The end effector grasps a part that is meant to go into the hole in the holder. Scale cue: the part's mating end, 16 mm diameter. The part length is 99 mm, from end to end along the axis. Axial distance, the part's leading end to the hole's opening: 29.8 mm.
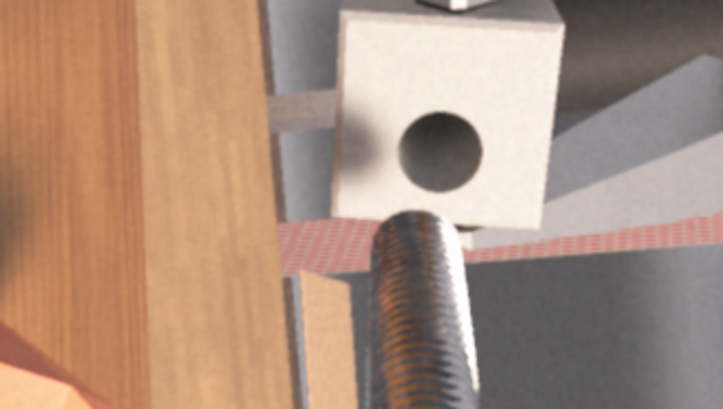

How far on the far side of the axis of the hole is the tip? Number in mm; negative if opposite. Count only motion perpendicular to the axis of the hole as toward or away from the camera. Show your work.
Tip at [414, 247], hole at [440, 152]
Gap along the axis ≈ 29.8 mm
Pushed straight in, it lands at [414, 191]
Its miss has a component of 37.7 px to the far side
Scale that way ≈ 4.85 px/mm
Offset = 37.7 / 4.85 = 7.8 mm
Final answer: +7.8

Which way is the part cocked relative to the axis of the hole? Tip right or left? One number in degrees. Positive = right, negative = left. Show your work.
Tip at [414, 247]
50 mm back along its center line: [422, 391]
If it were straight, that would be at [415, 380]
The difference has a component of 6.0 px right
At about 7.07 px/mm, that's 6.0 / 7.07 = 0.8 mm
Its tail end leans asin(0.8 / 50) = 1° that way, so its tip points left
Final answer: -1

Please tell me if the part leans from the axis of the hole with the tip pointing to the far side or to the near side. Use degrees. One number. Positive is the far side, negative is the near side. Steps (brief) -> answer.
Tip at [414, 247]
50 mm back along its center line: [422, 391]
If it were straight, that would be at [415, 380]
The difference has a component of 11.4 px to the far side
At about 6.23 px/mm, that's 11.4 / 6.23 = 1.8 mm
Its tail end leans asin(1.8 / 50) = 2° that way, so its tip points to the near side
Final answer: -2

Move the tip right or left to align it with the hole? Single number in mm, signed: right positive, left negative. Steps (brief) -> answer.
Tip at [414, 247], hole at [440, 152]
Gap along the axis ≈ 29.8 mm
Pushed straight in, it lands at [414, 191]
Its miss has a component of 27.4 px left
Scale that way ≈ 5.08 px/mm
Offset = 27.4 / 5.08 = 5.4 mm
Final answer: +5.4

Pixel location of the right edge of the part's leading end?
[455, 245]

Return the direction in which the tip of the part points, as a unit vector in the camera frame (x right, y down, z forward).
[0.01, -0.47, 0.88]

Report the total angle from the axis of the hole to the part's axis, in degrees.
2°
